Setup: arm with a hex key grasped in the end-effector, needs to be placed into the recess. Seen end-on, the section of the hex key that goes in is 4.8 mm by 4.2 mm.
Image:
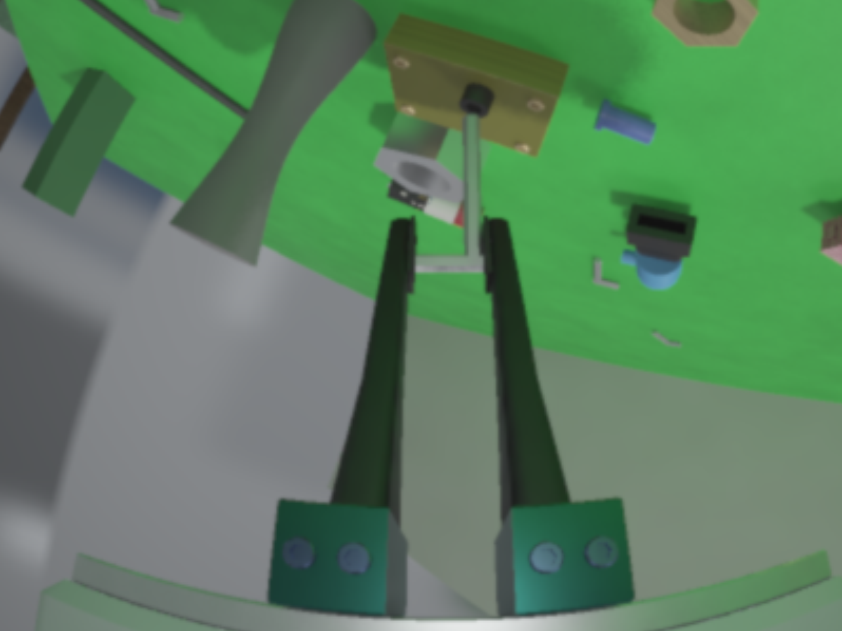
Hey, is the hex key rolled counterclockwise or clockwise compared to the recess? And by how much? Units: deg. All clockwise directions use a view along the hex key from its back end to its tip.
Unclear from this view: probably between 30° clockwise and 27° counterclockwise. I'd look again from closer, or from another side.

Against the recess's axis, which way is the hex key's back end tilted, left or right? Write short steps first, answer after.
Tip at (471, 117)
30 mm back along its center line: (472, 221)
If it were straight, that would be at (431, 213)
The difference has a component of 41.0 px right
At about 3.9 px/mm, that's 41.0 / 3.9 = 10.5 mm
Its back end leans asin(10.5 / 30) = 20° that way, so its tip points left
So: right

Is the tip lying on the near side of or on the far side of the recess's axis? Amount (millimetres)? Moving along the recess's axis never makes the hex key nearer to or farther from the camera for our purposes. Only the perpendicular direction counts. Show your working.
Tip at (471, 117), recess at (473, 108)
Gap along the axis ≈ 3.0 mm
Pushed straight in, it lands at (474, 108)
Its miss has a component of 0.5 px to the near side
Scale that way ≈ 1.72 px/mm
Offset = 0.5 / 1.72 = 0.3 mm
So: 0.3 mm to the near side

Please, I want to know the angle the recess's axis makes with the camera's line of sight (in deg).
61

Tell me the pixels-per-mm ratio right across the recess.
3.6

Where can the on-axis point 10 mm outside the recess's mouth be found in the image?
(461, 138)

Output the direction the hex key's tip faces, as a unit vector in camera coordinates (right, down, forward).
[-0.01, -0.95, 0.30]
